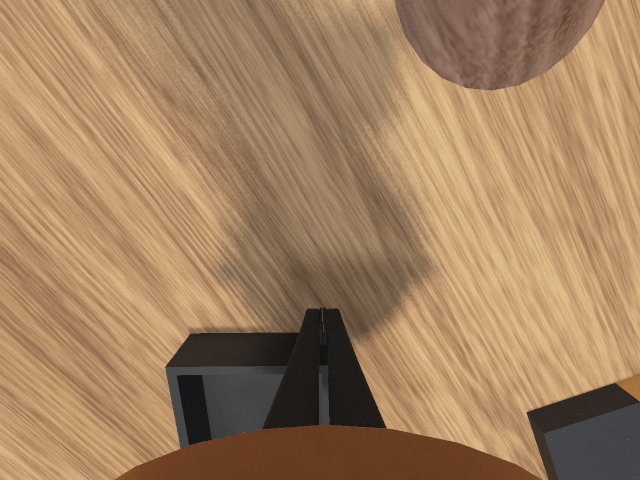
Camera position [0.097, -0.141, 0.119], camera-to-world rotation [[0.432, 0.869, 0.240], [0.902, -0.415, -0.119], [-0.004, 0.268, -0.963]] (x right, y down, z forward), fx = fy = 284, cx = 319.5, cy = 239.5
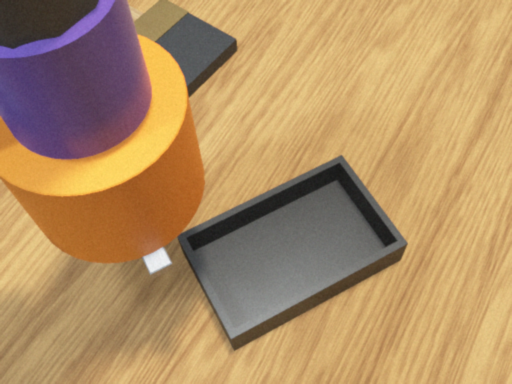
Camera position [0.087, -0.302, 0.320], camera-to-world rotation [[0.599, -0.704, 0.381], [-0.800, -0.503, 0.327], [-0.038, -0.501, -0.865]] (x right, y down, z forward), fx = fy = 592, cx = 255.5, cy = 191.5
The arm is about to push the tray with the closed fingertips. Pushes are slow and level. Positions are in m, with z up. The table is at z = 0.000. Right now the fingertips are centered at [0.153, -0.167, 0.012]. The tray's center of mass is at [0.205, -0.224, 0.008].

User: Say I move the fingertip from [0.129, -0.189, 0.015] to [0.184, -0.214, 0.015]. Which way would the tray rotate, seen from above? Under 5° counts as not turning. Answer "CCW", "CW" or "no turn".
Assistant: no turn
